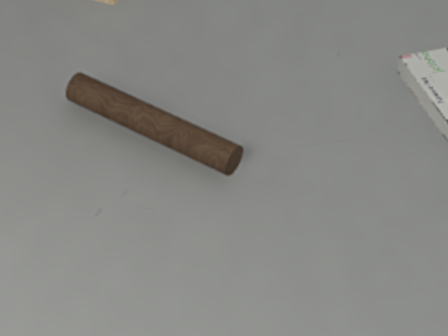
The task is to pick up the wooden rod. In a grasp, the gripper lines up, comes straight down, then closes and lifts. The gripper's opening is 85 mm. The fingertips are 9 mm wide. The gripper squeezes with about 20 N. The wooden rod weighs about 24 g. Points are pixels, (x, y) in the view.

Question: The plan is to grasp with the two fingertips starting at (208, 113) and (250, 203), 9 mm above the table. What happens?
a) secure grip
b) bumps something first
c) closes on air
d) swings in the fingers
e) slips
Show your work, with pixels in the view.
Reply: Way in: clear.
The fingers overlap it by 11 mm from their tips.
They meet a corner or a slope.
That's too steep for friction to hold.
Answer: e
